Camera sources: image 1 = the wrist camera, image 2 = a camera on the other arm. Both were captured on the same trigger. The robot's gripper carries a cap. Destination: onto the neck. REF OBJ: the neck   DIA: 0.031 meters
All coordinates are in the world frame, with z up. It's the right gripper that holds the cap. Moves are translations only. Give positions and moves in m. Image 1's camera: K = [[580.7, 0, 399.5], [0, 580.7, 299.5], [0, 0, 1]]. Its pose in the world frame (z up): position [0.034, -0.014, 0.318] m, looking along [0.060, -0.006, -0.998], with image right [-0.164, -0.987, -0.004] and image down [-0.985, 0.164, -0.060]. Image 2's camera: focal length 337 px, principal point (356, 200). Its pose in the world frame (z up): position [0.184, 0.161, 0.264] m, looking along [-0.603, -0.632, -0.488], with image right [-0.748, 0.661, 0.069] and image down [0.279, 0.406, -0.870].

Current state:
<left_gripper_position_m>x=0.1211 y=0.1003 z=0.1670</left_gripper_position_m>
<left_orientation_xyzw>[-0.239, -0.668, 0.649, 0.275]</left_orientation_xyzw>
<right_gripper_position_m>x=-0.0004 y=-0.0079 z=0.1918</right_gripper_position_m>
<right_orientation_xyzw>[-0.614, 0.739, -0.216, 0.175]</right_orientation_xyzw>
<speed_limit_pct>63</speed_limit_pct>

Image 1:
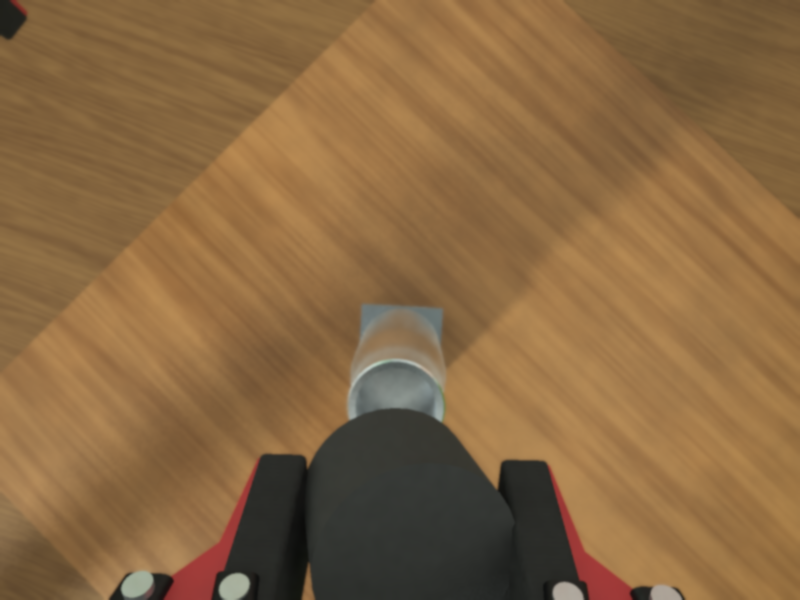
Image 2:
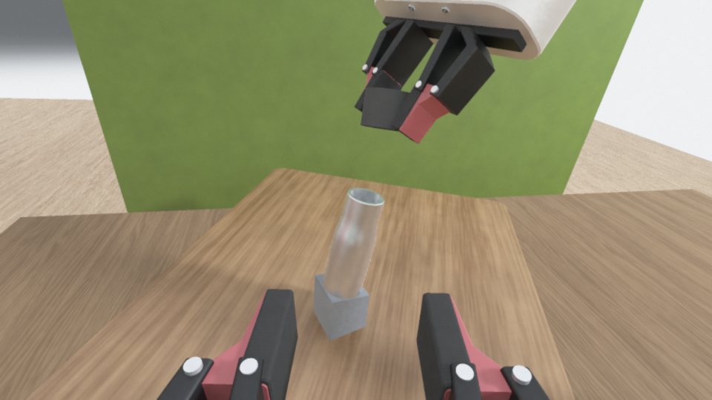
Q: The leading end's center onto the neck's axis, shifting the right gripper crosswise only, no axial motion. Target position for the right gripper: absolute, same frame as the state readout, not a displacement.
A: x=-0.0005 y=-0.0082 z=0.1918
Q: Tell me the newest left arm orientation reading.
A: [-0.239, -0.668, 0.649, 0.275]
